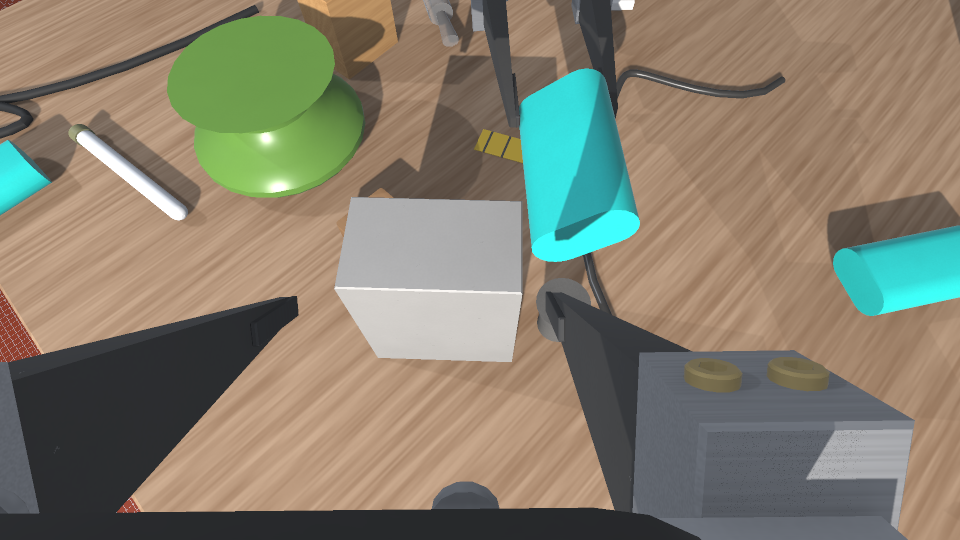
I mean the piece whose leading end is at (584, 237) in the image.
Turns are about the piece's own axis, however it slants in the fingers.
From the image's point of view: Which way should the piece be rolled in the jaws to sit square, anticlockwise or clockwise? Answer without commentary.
clockwise
